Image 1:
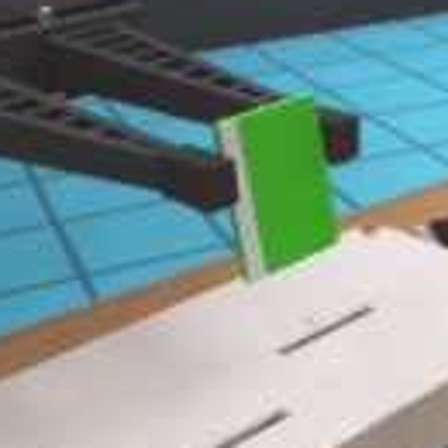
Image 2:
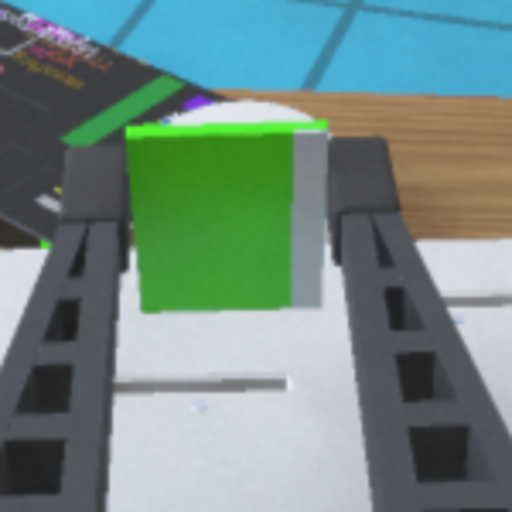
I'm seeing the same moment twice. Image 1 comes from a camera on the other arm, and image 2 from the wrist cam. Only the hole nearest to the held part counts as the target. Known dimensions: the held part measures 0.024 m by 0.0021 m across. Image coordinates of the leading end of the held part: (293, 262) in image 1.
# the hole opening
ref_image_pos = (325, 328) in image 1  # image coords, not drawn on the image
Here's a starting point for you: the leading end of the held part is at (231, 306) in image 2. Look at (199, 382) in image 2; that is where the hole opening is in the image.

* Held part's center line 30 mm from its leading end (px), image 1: (266, 117)
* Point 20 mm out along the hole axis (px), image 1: (319, 241)
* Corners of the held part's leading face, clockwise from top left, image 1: (244, 283), (333, 242), (340, 243), (250, 284)
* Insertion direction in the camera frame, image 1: [0.06, 0.91, 0.40]
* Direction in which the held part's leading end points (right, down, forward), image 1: [0.17, 0.94, 0.30]
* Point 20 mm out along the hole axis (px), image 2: (193, 272)
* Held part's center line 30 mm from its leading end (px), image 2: (227, 140)
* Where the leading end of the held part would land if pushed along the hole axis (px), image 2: (234, 395)
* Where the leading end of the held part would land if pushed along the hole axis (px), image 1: (299, 333)

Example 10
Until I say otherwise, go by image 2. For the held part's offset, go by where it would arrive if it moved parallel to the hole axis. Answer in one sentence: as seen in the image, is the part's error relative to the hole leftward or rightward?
Its error is rightward.

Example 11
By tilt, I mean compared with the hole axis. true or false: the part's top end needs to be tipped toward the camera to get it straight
false

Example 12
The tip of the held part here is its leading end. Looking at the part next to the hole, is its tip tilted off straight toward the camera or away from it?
Its tip is tilted off away from the camera.

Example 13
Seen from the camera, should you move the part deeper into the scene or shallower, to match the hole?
Deeper

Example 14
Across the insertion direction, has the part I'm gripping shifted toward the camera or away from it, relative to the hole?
It has shifted toward the camera.
